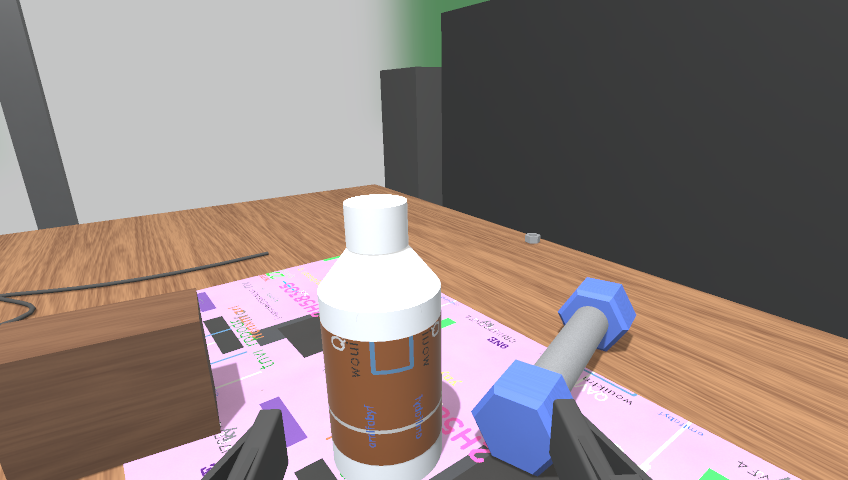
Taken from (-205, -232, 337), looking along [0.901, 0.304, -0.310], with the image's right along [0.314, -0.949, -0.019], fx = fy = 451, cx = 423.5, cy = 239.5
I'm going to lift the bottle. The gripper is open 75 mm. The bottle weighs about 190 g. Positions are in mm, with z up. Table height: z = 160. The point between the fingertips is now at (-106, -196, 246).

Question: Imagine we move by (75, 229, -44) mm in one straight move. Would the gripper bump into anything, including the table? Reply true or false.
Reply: true

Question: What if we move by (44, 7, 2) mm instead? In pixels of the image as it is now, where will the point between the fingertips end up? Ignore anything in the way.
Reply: (438, 342)

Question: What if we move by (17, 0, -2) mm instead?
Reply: (436, 399)
